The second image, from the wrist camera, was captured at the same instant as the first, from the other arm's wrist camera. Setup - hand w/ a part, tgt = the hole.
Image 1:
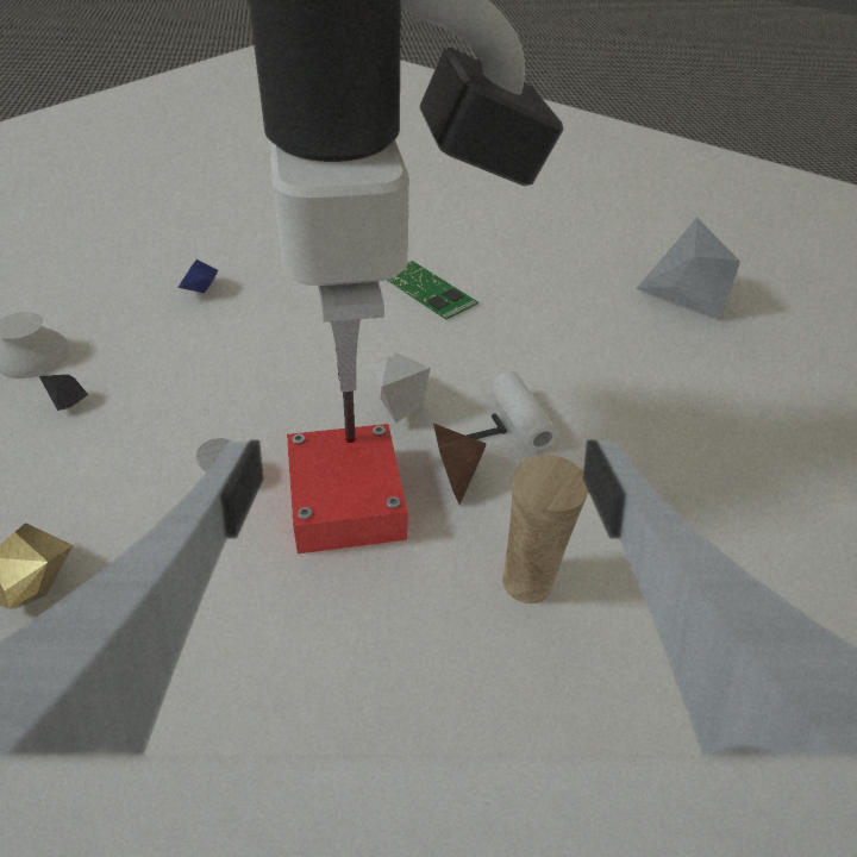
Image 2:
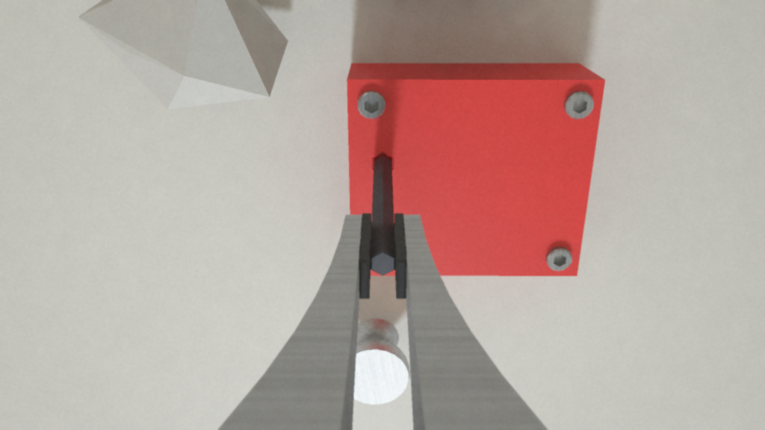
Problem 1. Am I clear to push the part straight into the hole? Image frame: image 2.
Yes. It's lined up and straight, so guide it straight in.
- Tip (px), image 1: [350, 436]
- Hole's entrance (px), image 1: [350, 439]
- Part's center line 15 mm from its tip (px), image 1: [349, 414]
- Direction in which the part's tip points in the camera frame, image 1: [-0.03, 0.72, 0.70]
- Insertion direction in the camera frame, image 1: [-0.03, 0.72, 0.70]
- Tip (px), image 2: [382, 165]
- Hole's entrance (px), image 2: [383, 163]
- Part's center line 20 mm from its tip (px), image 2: [382, 199]
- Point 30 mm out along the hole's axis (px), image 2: [382, 215]
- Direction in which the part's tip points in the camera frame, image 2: [0.00, -0.40, 0.92]
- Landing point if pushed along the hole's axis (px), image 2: [382, 163]
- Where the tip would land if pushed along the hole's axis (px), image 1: [350, 439]
